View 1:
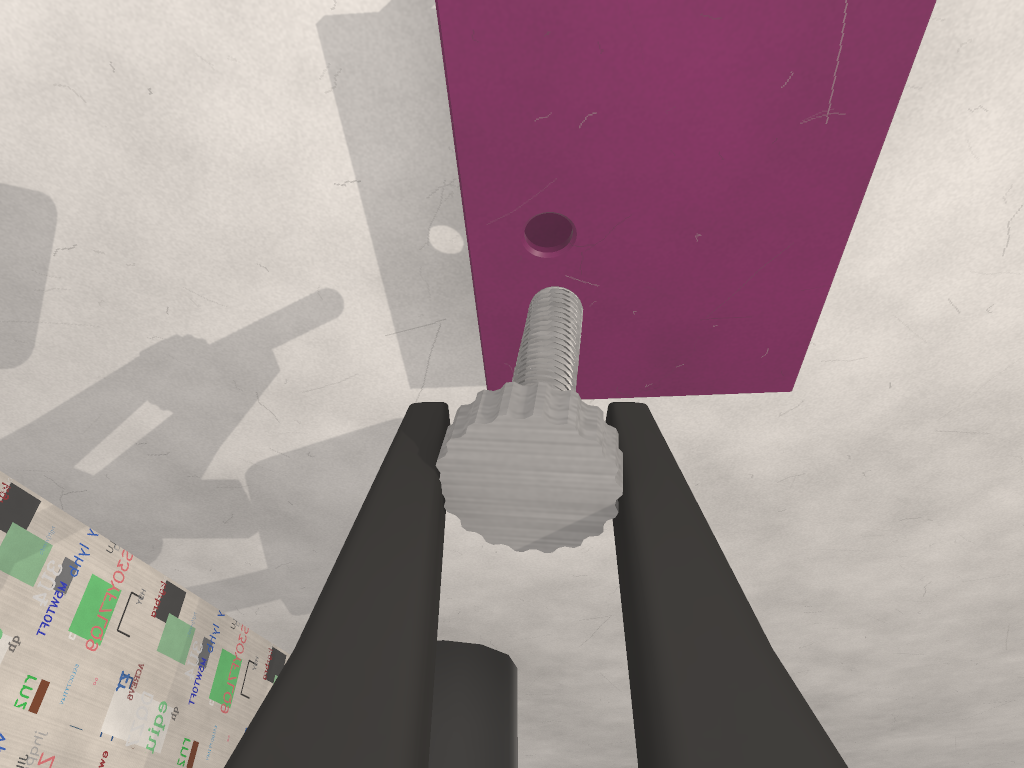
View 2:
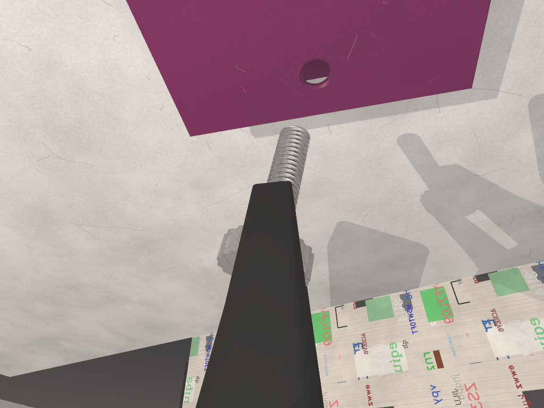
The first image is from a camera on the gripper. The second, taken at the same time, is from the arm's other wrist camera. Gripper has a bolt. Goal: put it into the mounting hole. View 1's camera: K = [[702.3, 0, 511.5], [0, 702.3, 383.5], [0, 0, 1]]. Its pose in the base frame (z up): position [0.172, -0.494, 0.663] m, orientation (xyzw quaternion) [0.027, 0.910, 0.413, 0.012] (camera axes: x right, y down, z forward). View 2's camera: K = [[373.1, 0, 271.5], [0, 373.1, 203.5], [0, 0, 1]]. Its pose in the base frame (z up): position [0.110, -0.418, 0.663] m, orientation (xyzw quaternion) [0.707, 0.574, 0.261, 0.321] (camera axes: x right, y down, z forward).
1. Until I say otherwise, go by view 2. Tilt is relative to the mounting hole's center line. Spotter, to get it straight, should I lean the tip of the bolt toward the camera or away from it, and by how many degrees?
Away from the camera, 7°
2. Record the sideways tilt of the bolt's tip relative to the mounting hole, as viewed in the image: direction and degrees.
Right, 13°
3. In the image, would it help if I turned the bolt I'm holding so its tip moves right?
No
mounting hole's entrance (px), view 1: (548, 235)
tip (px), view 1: (556, 309)
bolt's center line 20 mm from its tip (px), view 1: (543, 390)
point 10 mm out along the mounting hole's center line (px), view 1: (550, 272)
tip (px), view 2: (295, 135)
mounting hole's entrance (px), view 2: (316, 74)
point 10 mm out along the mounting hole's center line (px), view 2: (318, 93)
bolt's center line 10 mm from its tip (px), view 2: (287, 166)
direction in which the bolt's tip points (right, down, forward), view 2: [0.21, -0.83, 0.51]
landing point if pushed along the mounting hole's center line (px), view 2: (291, 78)
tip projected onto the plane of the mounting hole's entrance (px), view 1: (549, 200)
